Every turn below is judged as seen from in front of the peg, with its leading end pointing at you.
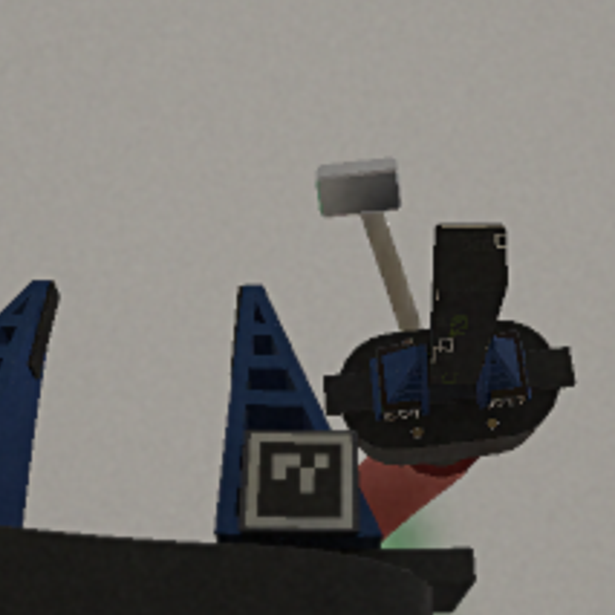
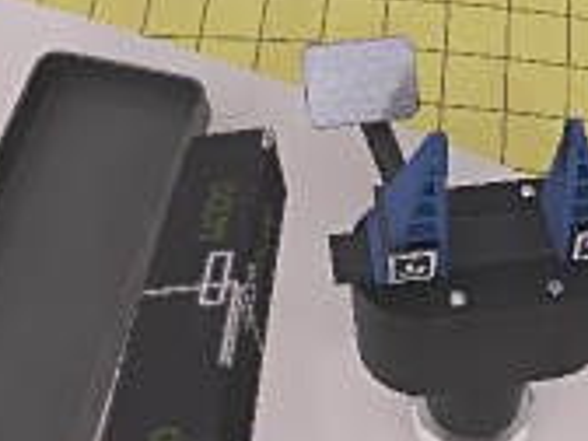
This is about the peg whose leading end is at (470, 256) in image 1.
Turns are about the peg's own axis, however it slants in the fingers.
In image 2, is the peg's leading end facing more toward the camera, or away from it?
away
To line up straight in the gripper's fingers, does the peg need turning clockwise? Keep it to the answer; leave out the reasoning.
no
